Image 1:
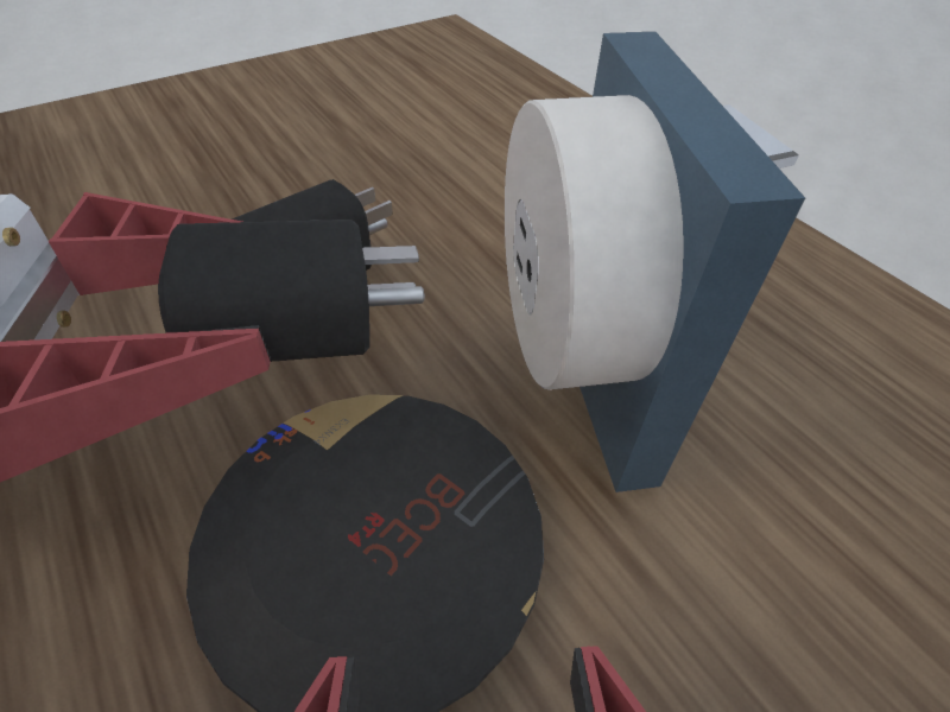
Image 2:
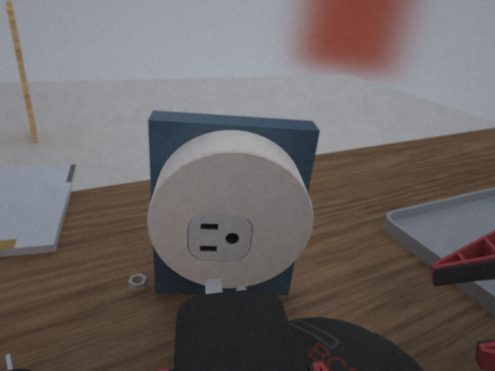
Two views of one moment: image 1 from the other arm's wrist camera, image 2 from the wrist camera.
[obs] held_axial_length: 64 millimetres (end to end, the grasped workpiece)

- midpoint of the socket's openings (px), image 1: x=524, y=257
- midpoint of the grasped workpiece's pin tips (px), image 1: x=419, y=282
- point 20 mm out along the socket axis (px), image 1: x=456, y=263
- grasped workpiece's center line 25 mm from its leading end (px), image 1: x=330, y=287
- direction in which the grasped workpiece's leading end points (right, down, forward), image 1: [0.97, -0.08, 0.23]
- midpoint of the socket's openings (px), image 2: x=219, y=238
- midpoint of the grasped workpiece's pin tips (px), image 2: x=226, y=291
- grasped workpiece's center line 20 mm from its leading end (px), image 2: x=231, y=328
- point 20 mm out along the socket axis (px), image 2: x=219, y=266
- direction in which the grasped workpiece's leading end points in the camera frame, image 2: [-0.14, -0.39, 0.91]
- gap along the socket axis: 0.0308 m
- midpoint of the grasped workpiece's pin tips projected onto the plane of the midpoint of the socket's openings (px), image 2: x=225, y=244
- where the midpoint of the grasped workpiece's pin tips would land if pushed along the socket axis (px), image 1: x=525, y=273

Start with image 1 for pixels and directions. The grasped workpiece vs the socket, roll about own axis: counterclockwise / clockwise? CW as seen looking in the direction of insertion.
counterclockwise

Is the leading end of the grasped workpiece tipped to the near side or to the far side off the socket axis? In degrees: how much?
6.5° to the far side

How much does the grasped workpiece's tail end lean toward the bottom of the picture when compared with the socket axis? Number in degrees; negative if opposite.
-1.9

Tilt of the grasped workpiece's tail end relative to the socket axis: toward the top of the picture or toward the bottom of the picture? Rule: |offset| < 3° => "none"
none

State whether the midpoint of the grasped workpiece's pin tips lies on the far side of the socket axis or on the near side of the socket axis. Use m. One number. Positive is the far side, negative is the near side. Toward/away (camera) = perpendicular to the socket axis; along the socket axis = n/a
0.0002

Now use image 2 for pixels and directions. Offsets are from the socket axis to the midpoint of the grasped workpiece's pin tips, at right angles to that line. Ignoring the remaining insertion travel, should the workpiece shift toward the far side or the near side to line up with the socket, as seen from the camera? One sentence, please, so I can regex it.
It should shift toward the near side.

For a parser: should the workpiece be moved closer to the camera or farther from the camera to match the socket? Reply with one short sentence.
It should be moved closer to the camera.
